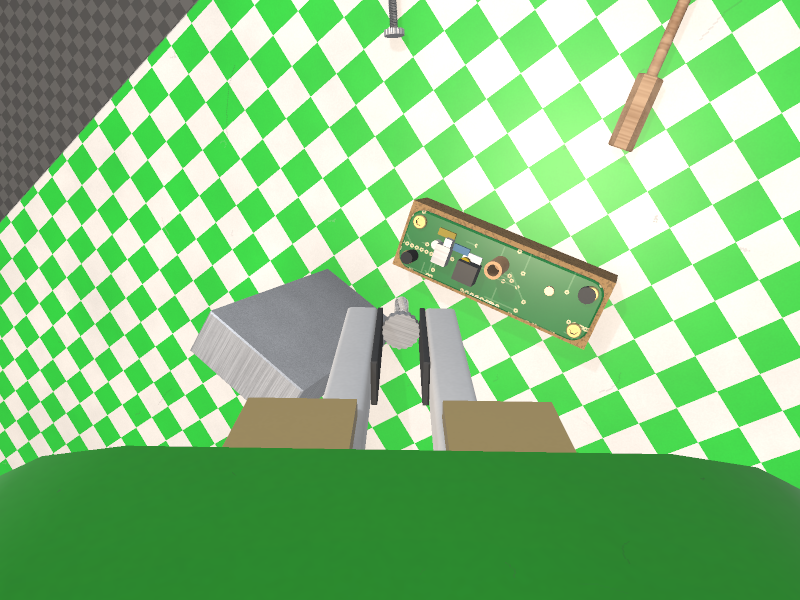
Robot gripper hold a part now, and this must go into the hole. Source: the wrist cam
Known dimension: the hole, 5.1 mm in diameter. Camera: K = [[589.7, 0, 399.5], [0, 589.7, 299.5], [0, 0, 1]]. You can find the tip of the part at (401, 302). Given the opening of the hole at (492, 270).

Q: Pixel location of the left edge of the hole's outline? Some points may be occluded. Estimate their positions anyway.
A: (487, 270)
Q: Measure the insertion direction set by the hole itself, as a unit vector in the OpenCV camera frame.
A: [0.37, -0.22, 0.90]
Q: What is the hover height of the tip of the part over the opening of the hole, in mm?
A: 89.4 mm
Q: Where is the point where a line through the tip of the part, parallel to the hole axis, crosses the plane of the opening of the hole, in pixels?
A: (479, 255)
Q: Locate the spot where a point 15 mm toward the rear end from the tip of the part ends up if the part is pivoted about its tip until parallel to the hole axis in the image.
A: (380, 315)
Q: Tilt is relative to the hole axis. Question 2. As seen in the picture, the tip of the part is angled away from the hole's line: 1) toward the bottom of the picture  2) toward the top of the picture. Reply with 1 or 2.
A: 2
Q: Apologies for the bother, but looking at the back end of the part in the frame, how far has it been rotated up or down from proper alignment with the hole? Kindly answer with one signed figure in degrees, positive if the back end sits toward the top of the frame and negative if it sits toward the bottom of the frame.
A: -5°
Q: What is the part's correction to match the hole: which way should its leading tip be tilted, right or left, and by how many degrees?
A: Right, 21 degrees
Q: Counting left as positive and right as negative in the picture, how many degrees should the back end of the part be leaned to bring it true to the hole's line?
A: 21°
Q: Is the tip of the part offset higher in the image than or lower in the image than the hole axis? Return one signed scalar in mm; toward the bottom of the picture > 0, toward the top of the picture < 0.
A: -6.2
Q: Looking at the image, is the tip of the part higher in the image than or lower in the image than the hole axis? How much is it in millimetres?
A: higher, 6.2 mm
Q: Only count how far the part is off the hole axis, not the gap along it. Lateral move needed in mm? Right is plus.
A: 6.1 mm
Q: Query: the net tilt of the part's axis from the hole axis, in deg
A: 22°
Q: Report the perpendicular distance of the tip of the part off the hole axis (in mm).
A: 8.7 mm
